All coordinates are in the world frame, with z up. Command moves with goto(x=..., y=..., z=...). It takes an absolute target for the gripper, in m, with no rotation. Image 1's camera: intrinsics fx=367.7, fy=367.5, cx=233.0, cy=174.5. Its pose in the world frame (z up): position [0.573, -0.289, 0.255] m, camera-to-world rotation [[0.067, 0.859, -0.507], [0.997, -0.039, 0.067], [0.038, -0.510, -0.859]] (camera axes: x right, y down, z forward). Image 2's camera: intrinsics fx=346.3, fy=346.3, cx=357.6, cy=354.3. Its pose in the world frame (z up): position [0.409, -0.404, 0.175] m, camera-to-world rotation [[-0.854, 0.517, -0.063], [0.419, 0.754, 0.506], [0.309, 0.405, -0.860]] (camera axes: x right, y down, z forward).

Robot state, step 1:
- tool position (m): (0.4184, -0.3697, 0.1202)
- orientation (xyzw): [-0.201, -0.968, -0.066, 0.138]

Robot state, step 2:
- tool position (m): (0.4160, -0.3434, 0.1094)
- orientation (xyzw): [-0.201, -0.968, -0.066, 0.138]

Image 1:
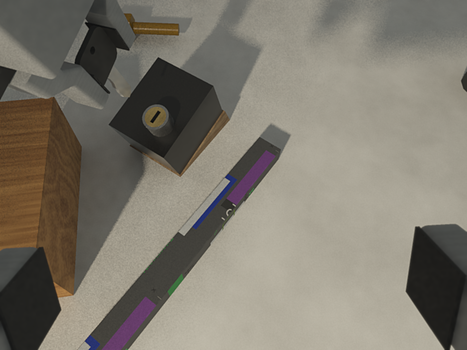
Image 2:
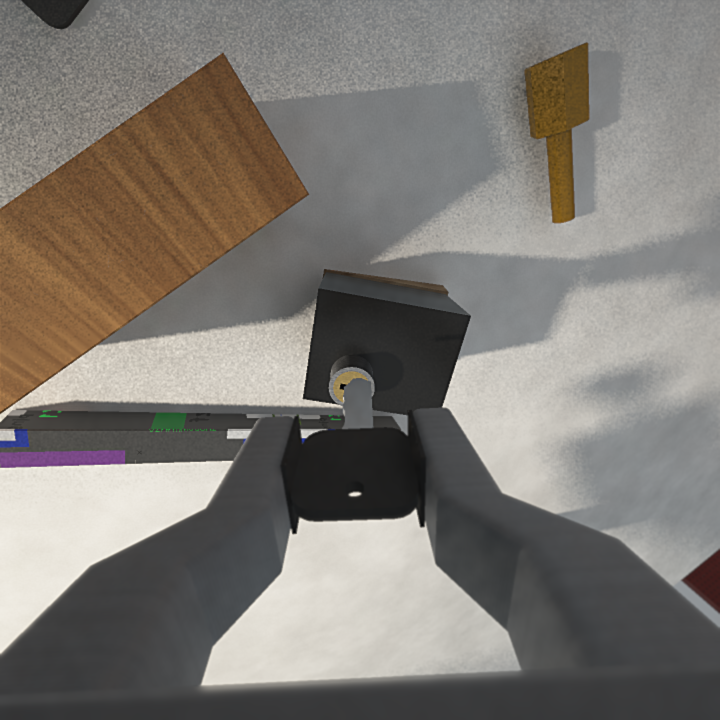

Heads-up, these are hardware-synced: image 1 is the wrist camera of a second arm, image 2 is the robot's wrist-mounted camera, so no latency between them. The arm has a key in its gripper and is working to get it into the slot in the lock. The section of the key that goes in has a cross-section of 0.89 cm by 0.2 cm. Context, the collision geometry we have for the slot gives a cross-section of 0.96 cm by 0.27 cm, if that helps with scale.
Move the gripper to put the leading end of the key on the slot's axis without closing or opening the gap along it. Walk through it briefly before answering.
Now at (0.4160, -0.3434, 0.1094)
Move by (0.0077, 0.0106, 0.0001)
x: 0.4160 + 0.0077 = 0.4237
y: -0.3434 + 0.0106 = -0.3328
z: 0.1094 + 0.0001 = 0.1095
Answer: goto(x=0.4237, y=-0.3328, z=0.1095)
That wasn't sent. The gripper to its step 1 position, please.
goto(x=0.4184, y=-0.3697, z=0.1202)
